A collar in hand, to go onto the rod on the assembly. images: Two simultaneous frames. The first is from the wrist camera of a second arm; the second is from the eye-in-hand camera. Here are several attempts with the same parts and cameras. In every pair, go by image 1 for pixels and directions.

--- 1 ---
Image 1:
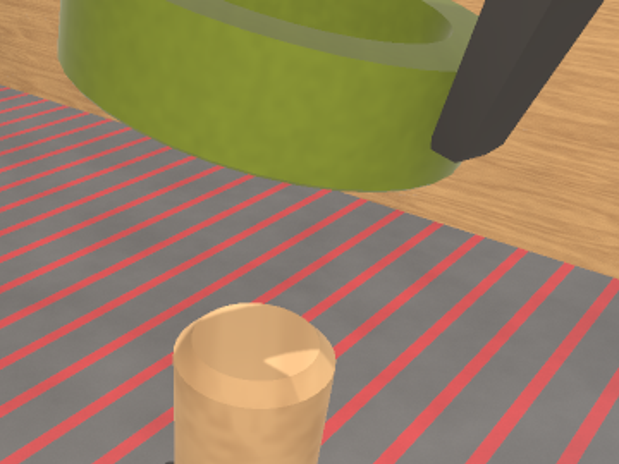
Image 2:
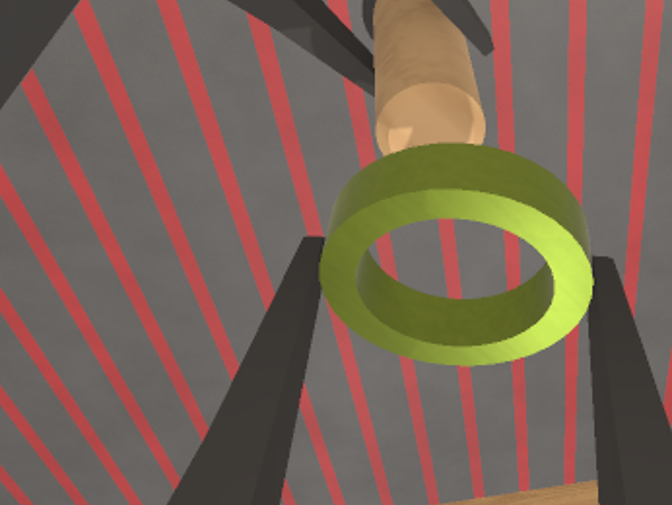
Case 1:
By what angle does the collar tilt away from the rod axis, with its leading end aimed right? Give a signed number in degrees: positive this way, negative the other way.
-11
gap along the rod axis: 25 mm

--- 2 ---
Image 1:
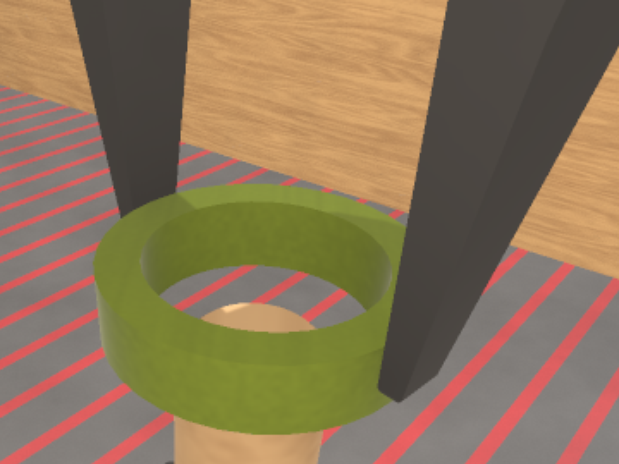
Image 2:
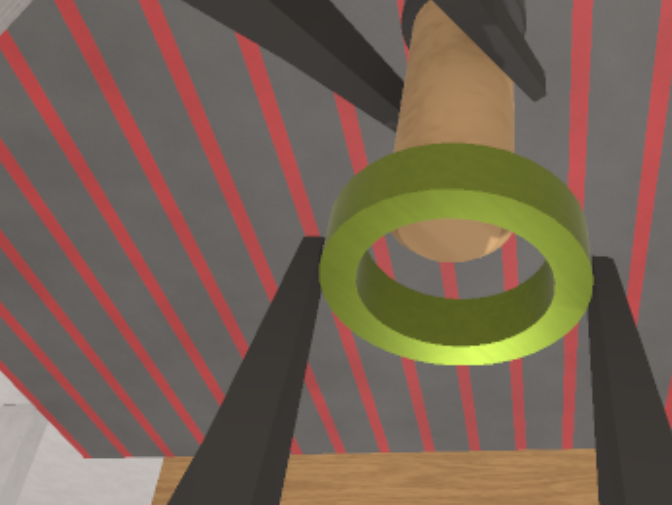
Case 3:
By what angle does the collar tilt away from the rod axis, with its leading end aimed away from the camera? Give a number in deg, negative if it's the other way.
0
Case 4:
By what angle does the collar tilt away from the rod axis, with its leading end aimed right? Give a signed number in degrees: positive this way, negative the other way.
0
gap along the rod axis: 0 mm
